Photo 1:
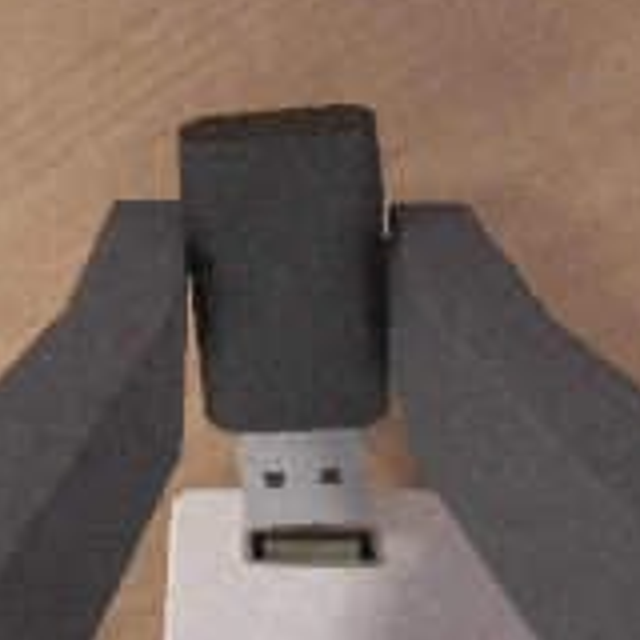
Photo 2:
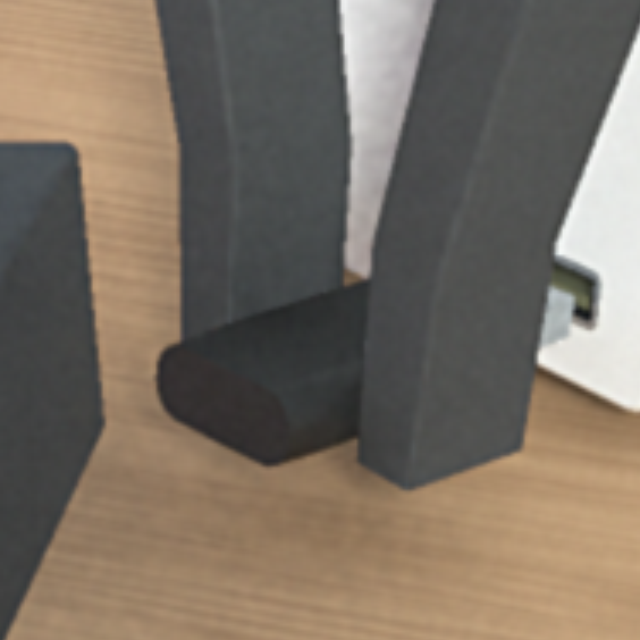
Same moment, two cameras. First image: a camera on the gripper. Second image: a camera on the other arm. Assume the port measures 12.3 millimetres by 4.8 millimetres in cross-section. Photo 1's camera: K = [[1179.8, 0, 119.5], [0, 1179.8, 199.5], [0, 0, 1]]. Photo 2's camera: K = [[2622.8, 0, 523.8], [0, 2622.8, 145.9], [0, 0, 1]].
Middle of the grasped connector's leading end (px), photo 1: [304, 510]
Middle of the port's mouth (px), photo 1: [312, 545]
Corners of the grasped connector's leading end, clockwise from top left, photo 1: [243, 499], [362, 492], [367, 522], [244, 528]
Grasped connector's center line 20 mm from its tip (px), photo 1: [291, 338]
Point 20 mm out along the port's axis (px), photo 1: [315, 373]
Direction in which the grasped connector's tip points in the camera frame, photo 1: [0.12, 0.91, 0.40]
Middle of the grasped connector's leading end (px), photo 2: [526, 297]
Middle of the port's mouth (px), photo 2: [549, 280]
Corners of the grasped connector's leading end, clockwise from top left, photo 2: [483, 257], [575, 296], [570, 338], [479, 298]
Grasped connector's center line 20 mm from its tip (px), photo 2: [388, 346]
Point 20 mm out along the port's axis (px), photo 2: [402, 328]
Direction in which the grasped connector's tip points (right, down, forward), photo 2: [0.65, -0.19, 0.74]
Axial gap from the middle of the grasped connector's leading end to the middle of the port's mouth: 3.9 mm
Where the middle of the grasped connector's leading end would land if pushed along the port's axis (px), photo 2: [554, 288]
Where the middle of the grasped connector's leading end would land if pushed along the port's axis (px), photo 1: [303, 542]

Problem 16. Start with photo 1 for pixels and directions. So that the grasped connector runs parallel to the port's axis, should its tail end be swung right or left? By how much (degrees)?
4.1° right

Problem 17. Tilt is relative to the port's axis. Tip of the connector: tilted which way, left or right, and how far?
4.1° to the right

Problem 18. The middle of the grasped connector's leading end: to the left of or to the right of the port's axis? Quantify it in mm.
0.9 mm left

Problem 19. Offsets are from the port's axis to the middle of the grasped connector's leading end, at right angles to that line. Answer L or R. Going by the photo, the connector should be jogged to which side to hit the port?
R

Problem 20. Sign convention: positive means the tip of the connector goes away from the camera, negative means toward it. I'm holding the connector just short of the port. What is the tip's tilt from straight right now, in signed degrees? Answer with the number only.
1.9

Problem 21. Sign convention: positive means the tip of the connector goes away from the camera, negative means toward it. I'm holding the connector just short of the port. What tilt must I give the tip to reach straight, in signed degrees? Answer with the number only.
-1.9

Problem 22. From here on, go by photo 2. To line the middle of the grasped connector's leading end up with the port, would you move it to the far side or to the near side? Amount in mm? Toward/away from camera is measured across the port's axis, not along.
0.4 mm to the far side
